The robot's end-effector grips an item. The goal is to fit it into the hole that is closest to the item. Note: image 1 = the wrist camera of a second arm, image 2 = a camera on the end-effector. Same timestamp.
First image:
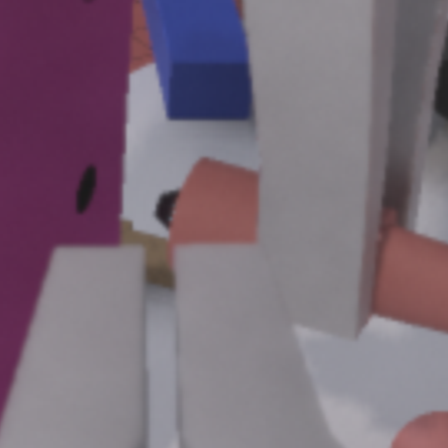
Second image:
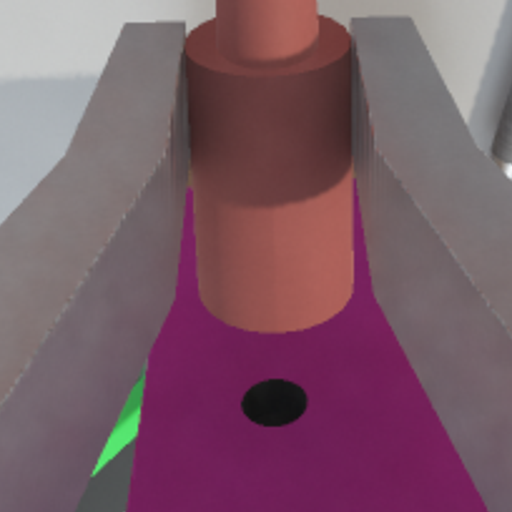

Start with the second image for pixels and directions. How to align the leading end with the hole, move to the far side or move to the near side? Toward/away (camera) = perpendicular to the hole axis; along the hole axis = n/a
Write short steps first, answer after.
The second image: leading end at (277, 318), hole at (274, 402)
The first image: leading end at (160, 205), hole at (86, 189)
Let g be the gap along the axis, d the offset away from the second image's camera, and s the offset to the right in the second image
s ≈ 0.8 mm
In the second image it looks 8.6 mm out along the axis: 0.76 g + 0.65 d = 8.6
In the first image it looks -0.6 mm across the axis (down is positive): 0.8 d + 0.6 s = -0.6
Solving: g = 12.5 mm, d = -1.4 mm
So: Far side
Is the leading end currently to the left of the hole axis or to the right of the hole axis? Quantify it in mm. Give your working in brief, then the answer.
Leading end at (277, 318), hole at (274, 402)
Gap along the axis ≈ 12.5 mm
Pushed straight in, it lands at (282, 410)
Its miss has a component of 7.3 px right
Scale that way ≈ 8.59 px/mm
Offset = 7.3 / 8.59 = 0.8 mm
So: 0.8 mm right
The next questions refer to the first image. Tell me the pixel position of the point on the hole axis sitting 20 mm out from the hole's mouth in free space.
(208, 223)
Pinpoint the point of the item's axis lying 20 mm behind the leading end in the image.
(286, 242)
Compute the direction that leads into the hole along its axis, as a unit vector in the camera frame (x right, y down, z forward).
[-0.93, -0.23, 0.30]
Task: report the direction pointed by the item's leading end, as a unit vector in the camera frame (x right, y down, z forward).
[-0.92, -0.24, 0.31]
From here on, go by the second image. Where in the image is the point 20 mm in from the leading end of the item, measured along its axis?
(271, 160)
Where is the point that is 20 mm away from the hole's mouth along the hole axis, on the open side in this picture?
(265, 254)
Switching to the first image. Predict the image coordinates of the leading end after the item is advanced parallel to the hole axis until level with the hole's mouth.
(84, 184)
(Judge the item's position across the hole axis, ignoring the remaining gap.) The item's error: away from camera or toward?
Toward the camera.
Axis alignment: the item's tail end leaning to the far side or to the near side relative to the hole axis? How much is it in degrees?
1 deg to the near side
